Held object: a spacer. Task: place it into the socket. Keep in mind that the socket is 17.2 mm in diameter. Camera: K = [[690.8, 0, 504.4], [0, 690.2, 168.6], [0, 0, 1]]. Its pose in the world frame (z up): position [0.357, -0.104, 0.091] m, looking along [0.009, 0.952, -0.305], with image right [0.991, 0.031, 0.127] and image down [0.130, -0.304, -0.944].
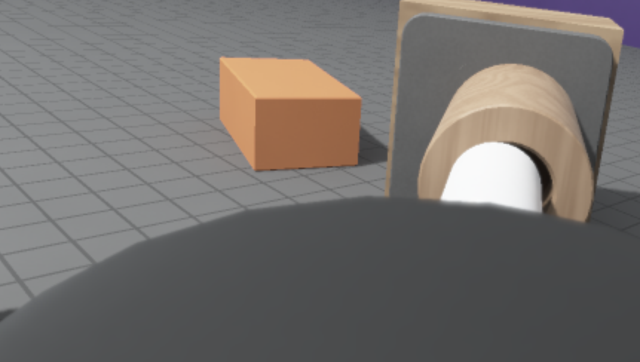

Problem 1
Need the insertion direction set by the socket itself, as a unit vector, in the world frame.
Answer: [0.00, 1.00, 0.00]
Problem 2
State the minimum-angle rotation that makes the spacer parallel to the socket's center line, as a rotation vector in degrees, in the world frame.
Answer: [0, 0, 0]
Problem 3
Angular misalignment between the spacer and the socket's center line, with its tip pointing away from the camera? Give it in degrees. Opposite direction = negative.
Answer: -0.2
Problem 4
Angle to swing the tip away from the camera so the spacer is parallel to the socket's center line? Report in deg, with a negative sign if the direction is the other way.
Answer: 0.2
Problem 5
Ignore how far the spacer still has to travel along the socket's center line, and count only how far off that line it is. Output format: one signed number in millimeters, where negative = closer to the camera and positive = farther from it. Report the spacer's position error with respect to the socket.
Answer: -1
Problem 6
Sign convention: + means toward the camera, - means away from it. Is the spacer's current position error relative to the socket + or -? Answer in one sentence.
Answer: The error is +.
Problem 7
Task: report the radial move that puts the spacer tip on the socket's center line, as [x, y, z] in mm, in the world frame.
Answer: [2.0, 0.0, -0.6]
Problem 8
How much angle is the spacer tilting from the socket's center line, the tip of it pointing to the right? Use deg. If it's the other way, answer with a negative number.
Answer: 0.4
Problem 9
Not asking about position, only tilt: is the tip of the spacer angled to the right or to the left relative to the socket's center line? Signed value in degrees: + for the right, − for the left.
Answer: 0.4
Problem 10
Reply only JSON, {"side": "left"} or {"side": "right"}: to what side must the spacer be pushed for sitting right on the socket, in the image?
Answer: {"side": "right"}
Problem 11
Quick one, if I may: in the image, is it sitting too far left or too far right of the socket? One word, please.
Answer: left
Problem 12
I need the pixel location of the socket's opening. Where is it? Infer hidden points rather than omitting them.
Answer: (505, 191)
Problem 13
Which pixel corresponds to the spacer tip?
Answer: (494, 187)
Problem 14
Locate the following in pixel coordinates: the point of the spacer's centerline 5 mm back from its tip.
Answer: (493, 196)
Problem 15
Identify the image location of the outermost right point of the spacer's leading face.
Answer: (540, 192)
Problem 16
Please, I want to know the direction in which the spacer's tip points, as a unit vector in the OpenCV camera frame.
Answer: [0.04, -0.31, 0.95]
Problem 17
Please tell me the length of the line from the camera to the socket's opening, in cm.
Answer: 12.5 cm
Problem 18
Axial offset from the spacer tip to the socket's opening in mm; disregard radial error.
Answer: 0 mm
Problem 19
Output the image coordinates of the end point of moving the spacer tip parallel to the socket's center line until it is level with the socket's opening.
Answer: (494, 186)
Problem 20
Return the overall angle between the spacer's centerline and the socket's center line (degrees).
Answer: 0.4°
